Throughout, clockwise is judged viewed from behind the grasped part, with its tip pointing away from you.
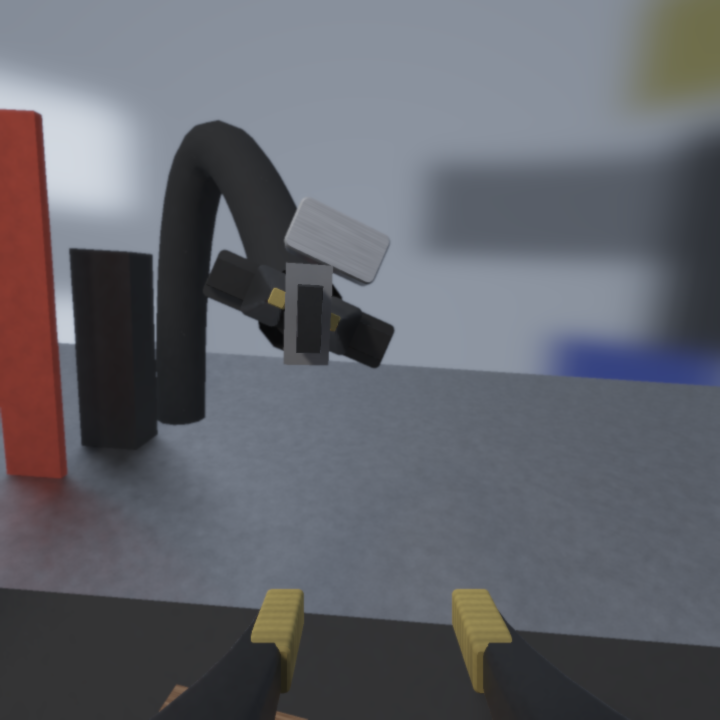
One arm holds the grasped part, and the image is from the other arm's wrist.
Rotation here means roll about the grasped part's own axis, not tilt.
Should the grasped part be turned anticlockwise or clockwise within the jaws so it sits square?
Anticlockwise
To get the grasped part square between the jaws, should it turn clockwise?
No
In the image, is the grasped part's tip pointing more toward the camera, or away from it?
Toward
